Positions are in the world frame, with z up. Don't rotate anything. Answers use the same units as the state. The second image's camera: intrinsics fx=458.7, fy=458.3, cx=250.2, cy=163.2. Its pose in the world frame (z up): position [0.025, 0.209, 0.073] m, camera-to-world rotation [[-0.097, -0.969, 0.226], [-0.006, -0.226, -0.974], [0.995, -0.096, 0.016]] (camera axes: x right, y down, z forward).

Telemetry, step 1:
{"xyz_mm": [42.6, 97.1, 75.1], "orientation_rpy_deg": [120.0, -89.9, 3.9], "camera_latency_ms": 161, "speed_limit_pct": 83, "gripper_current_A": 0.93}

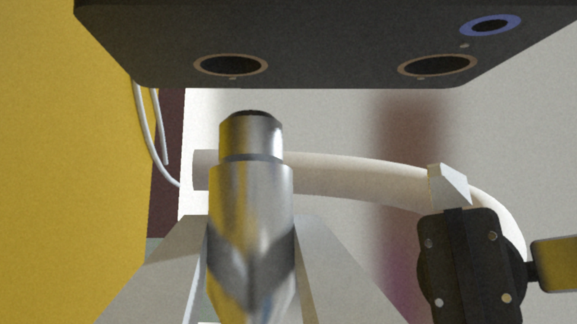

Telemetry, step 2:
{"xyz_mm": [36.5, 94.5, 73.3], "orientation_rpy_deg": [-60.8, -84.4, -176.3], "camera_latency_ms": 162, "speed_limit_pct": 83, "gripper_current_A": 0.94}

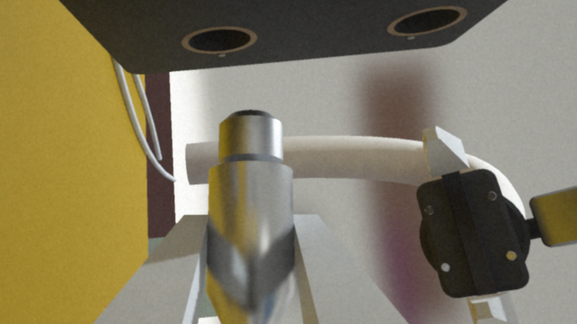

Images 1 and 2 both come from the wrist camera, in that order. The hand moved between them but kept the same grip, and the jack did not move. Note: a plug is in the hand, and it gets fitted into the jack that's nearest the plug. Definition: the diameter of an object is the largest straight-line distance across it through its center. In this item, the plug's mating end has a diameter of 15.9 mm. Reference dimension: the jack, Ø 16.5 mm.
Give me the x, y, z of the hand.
[36.5, 94.5, 73.3]
